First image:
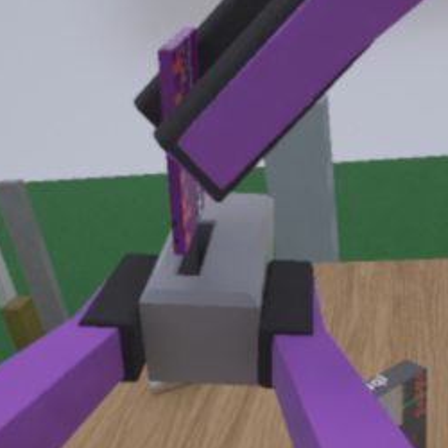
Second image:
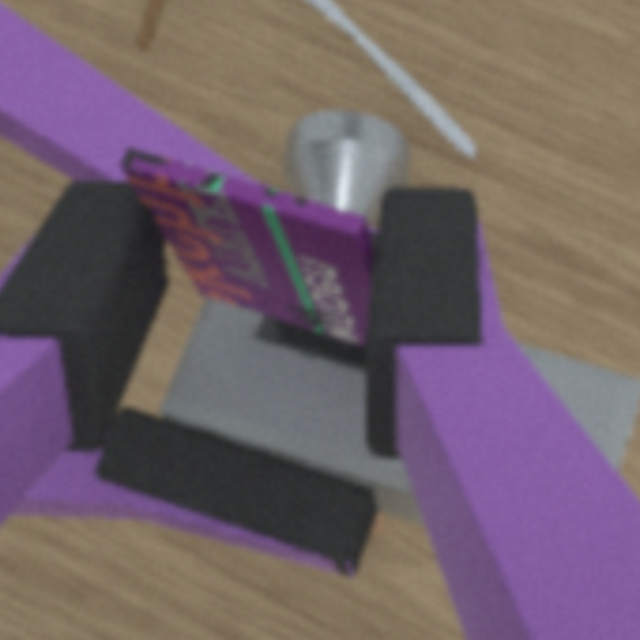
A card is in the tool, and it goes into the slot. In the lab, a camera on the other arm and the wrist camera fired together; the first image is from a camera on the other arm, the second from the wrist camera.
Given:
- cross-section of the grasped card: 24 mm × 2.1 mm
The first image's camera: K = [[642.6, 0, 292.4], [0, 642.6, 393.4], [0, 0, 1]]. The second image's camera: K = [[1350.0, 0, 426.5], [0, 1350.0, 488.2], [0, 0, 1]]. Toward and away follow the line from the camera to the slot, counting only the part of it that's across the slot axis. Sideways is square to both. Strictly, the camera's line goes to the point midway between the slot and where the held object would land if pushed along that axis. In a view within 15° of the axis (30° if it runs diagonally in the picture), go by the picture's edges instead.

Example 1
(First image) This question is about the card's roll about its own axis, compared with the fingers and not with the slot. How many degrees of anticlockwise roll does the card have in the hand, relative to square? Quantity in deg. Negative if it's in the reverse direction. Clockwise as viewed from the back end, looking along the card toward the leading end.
-18

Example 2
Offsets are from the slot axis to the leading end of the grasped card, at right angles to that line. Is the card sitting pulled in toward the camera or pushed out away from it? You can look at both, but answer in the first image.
Pulled in toward the camera, 6.8 mm.

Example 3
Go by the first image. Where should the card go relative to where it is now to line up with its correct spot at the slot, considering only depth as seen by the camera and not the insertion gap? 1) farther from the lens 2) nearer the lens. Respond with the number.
1

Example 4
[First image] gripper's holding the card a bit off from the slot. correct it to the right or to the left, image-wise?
to the right

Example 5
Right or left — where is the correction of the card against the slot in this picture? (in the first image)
Right
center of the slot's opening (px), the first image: (196, 245)
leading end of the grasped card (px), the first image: (190, 229)
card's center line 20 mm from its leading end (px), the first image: (183, 117)
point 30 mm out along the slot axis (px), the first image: (187, 84)
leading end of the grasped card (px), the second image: (298, 316)
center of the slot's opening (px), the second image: (361, 351)
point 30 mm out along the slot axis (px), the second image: (322, 245)
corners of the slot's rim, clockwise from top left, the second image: (266, 303), (471, 366), (459, 399), (253, 335)
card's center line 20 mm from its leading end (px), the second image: (265, 243)
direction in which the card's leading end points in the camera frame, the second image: [0.08, 0.25, 0.97]
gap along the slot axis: 6.3 mm
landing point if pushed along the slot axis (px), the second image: (307, 336)
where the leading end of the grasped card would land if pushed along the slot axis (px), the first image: (192, 259)
